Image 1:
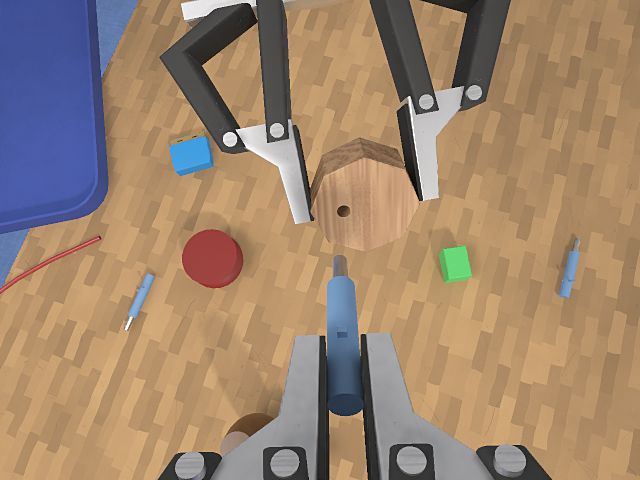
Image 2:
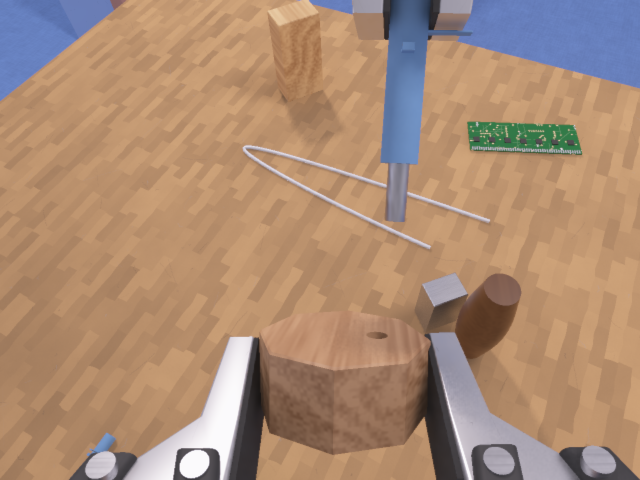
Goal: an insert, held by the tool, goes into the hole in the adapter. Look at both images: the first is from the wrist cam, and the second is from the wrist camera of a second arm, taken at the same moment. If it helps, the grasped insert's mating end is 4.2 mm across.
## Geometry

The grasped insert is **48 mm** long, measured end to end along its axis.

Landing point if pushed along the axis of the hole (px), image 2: (390, 333)

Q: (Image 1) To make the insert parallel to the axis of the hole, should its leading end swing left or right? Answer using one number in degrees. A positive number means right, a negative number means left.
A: -2

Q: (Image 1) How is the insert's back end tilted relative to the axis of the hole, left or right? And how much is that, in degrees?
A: 2° left
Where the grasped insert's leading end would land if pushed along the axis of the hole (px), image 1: (335, 216)
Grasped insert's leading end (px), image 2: (394, 220)
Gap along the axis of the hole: 23.7 mm
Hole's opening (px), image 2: (377, 335)
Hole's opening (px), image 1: (343, 211)
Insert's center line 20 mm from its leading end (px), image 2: (402, 120)
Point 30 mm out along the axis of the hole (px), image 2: (381, 189)

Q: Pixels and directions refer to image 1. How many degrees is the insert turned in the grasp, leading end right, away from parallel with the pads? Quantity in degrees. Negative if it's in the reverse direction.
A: 0
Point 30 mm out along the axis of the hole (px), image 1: (351, 268)

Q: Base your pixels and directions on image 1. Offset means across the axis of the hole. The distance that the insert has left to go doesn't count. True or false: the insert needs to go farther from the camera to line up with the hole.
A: False

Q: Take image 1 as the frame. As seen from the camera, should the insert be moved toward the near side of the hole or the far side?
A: near
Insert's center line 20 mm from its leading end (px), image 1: (341, 308)
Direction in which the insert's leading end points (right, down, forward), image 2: [-0.05, 0.99, 0.14]
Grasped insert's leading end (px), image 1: (339, 260)
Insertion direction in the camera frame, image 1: [-0.03, -0.57, 0.82]

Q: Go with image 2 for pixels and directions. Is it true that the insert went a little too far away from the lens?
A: Yes

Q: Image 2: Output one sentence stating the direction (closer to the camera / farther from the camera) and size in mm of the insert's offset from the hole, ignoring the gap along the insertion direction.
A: The insert is 1.8 mm farther from the camera.

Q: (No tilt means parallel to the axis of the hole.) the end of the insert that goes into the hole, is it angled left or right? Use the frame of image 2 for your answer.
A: left

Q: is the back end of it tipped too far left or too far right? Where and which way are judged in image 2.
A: right
